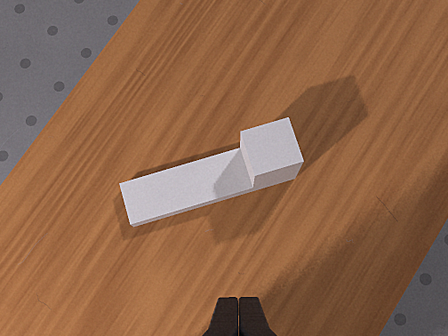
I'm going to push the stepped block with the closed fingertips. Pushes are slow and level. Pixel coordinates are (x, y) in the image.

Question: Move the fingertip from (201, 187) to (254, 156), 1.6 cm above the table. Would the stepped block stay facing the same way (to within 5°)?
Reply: Yes.
